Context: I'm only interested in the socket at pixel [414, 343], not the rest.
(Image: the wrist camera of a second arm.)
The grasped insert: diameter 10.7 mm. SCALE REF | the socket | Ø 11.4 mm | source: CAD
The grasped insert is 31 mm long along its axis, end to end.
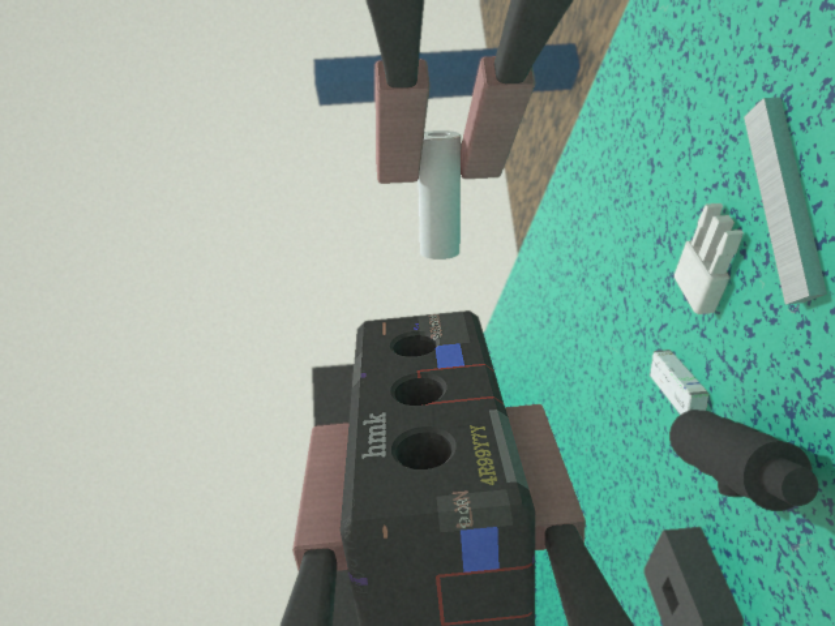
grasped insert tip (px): (440, 252)
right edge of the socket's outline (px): (436, 341)
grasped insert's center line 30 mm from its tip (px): (439, 137)
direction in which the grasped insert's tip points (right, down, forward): [0.02, 0.89, 0.45]
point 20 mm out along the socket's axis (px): (407, 273)
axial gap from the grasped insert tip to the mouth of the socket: 19 mm
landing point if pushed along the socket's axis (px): (444, 314)

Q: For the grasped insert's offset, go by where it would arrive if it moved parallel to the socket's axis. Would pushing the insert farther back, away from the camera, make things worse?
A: Yes

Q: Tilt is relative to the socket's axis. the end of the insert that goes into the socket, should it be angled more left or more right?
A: right

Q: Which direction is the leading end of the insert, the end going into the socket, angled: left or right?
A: left

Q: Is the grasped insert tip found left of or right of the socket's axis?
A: right
